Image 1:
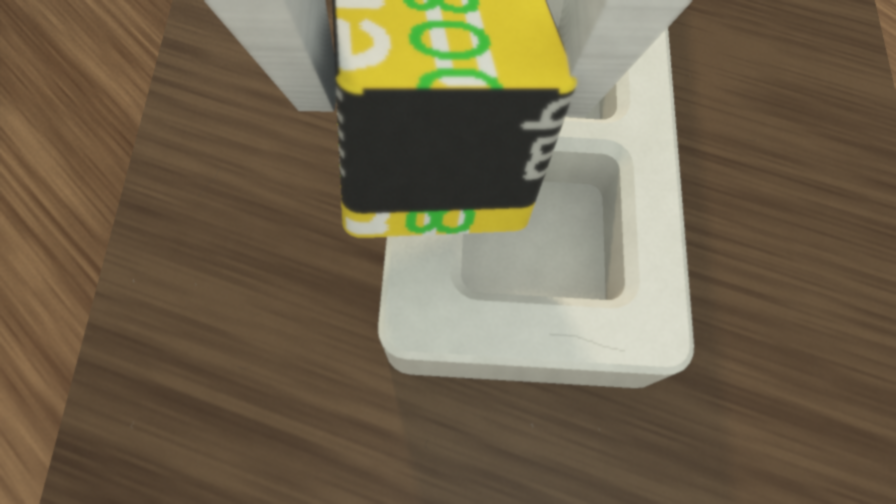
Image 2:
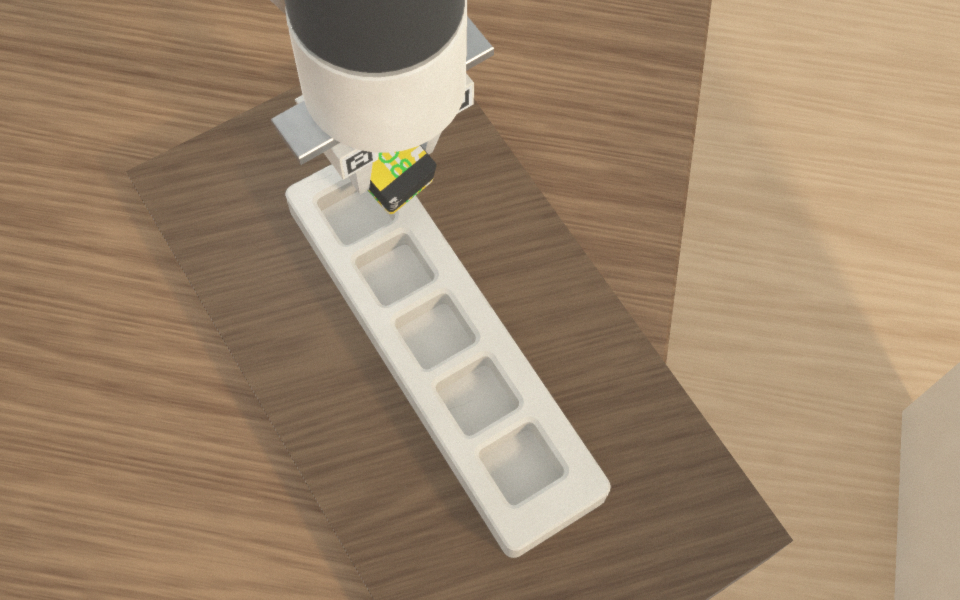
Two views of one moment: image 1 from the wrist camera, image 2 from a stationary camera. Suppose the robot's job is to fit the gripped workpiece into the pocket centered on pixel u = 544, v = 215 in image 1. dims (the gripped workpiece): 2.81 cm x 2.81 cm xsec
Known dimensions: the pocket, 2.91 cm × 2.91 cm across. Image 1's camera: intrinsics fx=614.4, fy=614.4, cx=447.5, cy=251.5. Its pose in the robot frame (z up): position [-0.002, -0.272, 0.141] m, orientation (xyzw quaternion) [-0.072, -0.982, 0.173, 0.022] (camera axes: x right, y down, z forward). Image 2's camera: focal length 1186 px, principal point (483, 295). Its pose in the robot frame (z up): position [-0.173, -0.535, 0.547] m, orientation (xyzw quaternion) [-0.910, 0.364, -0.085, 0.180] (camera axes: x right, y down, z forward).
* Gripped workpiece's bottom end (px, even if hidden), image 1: (428, 166)
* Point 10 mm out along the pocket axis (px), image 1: (555, 191)
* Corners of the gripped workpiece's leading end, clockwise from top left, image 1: (339, 109), (496, 107), (528, 230), (346, 237)
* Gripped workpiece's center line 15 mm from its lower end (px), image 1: (438, 92)
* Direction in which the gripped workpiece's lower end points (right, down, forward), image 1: [-0.11, 0.58, 0.81]
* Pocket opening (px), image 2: (355, 207)
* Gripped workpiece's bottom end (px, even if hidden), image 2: (393, 175)
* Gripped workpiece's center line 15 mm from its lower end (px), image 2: (394, 168)
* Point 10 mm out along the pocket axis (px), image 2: (354, 197)
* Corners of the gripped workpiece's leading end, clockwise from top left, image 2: (352, 171), (396, 135), (434, 179), (390, 215)
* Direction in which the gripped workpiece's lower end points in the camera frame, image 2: [-0.10, 0.12, 0.99]
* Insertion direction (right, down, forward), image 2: [-0.02, 0.39, 0.92]
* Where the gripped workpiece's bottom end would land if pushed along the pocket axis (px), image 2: (394, 189)
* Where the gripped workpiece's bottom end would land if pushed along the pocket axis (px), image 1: (429, 202)

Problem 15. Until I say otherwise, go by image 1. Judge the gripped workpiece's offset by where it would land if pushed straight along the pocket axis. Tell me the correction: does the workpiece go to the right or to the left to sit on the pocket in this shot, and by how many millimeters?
To the right, 20.9 millimeters

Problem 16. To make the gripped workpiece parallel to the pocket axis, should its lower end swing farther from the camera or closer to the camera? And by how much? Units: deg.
16 degrees farther

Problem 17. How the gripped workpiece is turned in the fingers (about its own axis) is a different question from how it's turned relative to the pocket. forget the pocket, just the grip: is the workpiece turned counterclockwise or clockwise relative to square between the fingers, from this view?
counterclockwise

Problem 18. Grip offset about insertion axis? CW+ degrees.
-8°

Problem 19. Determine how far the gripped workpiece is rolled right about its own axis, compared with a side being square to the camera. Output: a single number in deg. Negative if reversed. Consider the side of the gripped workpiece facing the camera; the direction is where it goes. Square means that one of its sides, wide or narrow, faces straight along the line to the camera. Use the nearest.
+12

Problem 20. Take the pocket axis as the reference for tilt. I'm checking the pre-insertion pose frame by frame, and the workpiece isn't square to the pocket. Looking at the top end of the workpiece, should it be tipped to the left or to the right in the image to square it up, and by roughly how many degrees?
To the left, about 2°

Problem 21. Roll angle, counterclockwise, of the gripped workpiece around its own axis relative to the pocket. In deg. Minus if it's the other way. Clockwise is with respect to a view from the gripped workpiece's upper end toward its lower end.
+10

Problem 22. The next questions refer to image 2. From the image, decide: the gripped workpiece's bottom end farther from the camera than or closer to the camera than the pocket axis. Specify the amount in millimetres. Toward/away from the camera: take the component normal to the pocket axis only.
7.2 mm farther

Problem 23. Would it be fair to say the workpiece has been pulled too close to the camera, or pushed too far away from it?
pushed
